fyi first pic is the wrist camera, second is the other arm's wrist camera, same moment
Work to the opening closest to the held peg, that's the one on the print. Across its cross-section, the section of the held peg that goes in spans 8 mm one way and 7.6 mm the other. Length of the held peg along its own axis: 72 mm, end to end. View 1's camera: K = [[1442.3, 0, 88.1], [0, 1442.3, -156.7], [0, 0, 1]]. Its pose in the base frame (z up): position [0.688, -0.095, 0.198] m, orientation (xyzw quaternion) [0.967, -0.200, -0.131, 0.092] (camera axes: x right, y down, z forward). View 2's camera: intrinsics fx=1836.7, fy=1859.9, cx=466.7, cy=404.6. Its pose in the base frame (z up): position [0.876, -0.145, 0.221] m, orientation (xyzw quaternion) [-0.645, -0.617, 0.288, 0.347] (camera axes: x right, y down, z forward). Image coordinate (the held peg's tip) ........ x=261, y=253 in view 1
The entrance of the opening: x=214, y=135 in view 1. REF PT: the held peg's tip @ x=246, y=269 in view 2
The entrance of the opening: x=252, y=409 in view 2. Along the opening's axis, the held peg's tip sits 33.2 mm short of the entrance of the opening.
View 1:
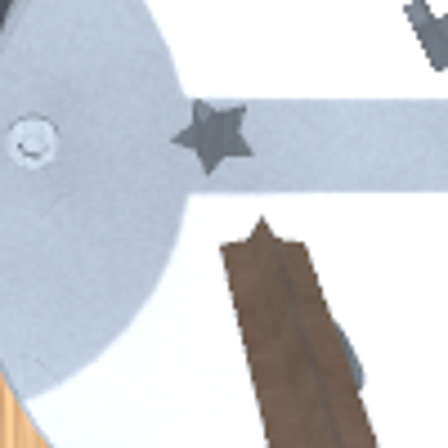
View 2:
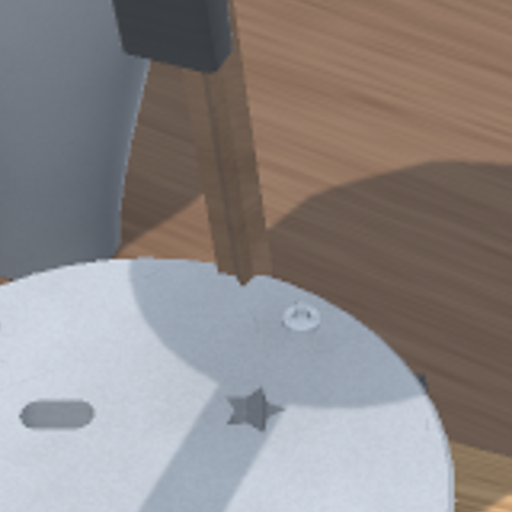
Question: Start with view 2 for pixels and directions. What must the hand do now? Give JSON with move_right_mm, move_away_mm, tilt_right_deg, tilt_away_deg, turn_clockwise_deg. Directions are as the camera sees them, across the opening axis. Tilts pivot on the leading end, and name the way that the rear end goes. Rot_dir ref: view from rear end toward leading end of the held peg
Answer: {"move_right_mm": 0.7, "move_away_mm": 2.9, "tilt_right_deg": 6, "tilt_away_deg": 2, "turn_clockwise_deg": -26}
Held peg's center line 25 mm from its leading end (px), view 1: x=310, y=420
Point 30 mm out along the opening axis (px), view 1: x=227, y=245
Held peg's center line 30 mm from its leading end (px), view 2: x=221, y=108
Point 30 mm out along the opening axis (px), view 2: x=251, y=271
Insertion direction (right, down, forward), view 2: [-0.08, 0.67, 0.73]
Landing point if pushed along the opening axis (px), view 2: x=248, y=423
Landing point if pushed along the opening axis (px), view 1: x=240, y=129
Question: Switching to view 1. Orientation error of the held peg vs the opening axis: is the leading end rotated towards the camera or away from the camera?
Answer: Towards
